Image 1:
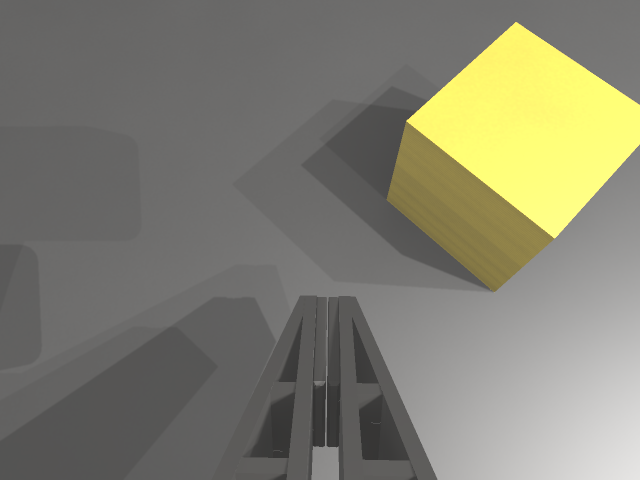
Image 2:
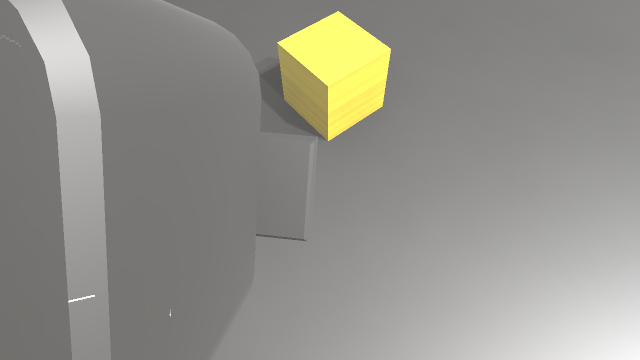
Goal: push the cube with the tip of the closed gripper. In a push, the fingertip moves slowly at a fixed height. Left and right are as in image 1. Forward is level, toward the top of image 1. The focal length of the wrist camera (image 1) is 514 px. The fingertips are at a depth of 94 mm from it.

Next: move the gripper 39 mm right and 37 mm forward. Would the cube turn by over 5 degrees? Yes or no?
No

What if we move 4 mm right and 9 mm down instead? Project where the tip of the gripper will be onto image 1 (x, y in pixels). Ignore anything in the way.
(348, 334)

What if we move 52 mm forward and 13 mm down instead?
(326, 123)

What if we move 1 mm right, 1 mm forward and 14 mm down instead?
(329, 332)

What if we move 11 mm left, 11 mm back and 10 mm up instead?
(254, 378)
